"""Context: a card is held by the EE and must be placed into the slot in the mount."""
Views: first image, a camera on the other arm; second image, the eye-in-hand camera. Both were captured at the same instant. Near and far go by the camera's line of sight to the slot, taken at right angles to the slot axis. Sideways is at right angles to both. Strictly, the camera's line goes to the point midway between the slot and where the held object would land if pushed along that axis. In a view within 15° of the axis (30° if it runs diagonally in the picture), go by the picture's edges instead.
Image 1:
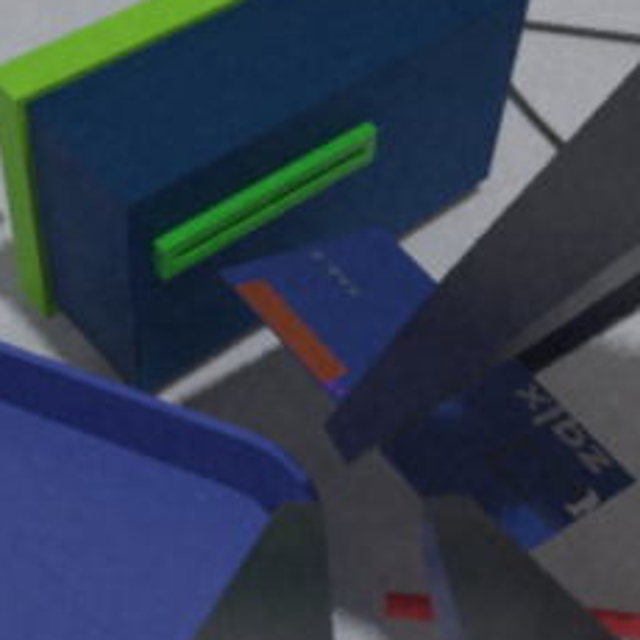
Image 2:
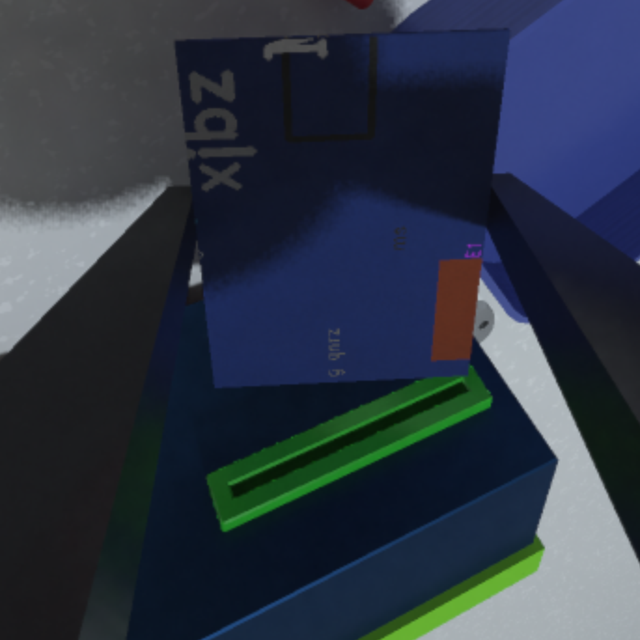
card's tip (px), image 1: (304, 247)
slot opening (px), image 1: (275, 202)
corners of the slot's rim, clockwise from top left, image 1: (178, 253), (364, 147), (363, 154), (178, 261)
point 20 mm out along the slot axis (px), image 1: (332, 253)
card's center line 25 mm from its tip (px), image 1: (374, 320)
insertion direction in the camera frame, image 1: [-0.66, -0.58, 0.47]
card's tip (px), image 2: (341, 380)
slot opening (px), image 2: (355, 434)
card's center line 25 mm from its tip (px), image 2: (342, 299)
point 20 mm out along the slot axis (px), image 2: (356, 381)
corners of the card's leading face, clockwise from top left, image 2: (221, 384), (460, 372), (461, 376), (221, 388)
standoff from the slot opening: 10.8 mm
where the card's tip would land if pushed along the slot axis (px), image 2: (341, 408)
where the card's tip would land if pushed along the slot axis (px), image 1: (274, 220)
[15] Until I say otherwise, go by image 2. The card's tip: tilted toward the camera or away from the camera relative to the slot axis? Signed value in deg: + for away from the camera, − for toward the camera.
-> -4
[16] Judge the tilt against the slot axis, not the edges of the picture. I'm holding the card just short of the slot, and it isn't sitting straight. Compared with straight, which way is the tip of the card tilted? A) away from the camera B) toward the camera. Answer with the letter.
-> B
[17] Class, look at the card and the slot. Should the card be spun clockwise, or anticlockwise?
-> anticlockwise
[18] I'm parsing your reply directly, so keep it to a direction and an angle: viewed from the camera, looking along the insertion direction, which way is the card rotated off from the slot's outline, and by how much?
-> clockwise 21°
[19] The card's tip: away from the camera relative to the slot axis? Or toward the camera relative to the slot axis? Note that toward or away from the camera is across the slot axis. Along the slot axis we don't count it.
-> away
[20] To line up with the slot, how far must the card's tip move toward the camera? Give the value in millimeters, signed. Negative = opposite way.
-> +5.6
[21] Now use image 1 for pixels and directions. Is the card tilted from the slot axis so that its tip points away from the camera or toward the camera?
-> toward
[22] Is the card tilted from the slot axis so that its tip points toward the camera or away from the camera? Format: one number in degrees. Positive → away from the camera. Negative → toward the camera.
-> -3
